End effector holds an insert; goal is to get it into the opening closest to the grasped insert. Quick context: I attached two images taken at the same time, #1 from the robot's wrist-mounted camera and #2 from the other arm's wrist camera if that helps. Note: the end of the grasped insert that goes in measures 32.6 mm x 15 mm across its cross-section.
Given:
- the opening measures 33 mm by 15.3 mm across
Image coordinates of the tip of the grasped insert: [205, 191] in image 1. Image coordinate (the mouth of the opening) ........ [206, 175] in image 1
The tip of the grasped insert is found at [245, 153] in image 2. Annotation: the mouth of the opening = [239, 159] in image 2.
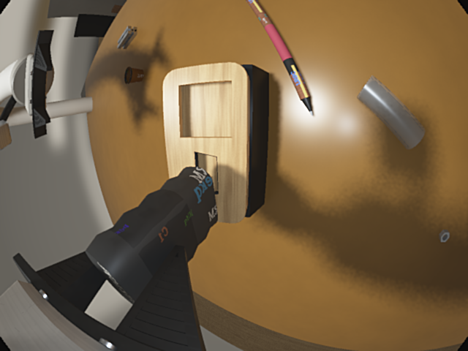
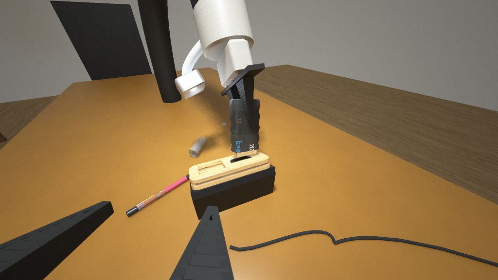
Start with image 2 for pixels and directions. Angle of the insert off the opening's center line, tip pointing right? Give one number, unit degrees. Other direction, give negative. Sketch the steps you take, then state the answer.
Tip at [245, 153]
50 mm back along its center line: [244, 122]
If it were straight, that would be at [239, 122]
The difference has a component of 4.8 px right
At about 0.66 px/mm, that's 4.8 / 0.66 = 7.3 mm
Its rear end leans asin(7.3 / 50) = 8° that way, so its tip points left
So: -8
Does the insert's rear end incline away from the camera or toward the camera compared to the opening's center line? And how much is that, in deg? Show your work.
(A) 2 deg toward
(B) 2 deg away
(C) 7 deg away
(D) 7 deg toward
If it were straight, the insert would be seen about 73° from end-on
It's seen about 66° from end-on
Its rear end leans 73 - 66 = 7° toward the camera, so its tip points away from the camera
So: D
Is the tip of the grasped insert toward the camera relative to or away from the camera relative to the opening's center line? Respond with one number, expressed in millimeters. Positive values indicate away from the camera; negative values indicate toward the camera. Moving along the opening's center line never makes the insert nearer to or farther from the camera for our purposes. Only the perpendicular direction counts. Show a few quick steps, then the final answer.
Image 2: tip at [245, 153], opening at [239, 159]
Image 1: tip at [205, 191], opening at [206, 175]
Let g be the gap along the axis, d the offset away from image 2's camera, and s the offset to the right in image 2
s ≈ 9.3 mm
In image 2 it looks 6.6 mm out along the axis: 0.95 g + 0.32 d - 0.01 s = 6.6
In image 1 it looks 7.2 mm across the axis (right is positive): 0.88 d + 0.47 s = 7.2
Solving: g = 6.0 mm, d = 3.2 mm
So: 3.2
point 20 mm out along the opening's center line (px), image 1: [196, 186]
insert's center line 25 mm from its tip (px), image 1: [186, 211]
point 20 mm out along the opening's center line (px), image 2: [237, 146]
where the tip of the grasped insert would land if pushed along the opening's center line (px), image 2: [245, 157]
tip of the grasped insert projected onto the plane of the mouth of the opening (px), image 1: [208, 188]
